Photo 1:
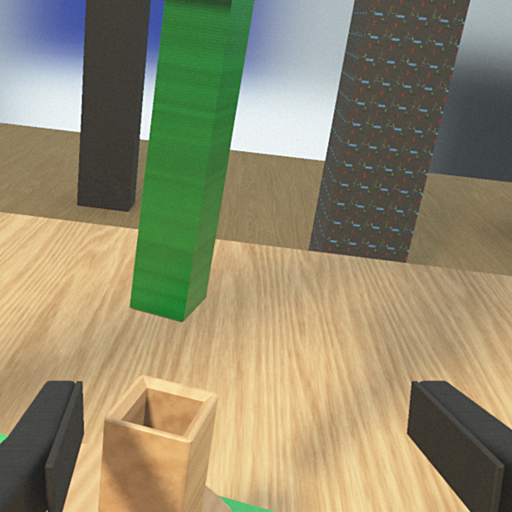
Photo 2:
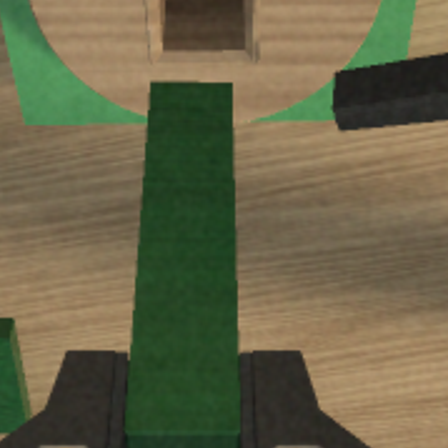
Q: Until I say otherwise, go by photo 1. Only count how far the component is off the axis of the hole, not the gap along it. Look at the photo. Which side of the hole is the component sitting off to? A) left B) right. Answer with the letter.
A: A
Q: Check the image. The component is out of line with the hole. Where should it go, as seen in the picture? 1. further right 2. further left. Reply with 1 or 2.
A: 1
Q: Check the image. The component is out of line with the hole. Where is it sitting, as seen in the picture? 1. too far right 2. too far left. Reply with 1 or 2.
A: 2
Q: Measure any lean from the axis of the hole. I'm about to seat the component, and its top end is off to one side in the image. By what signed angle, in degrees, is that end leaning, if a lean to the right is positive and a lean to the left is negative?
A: 2°
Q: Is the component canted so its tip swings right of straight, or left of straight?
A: Left
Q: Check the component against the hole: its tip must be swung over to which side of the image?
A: Right
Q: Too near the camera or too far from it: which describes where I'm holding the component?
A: Too far from it.
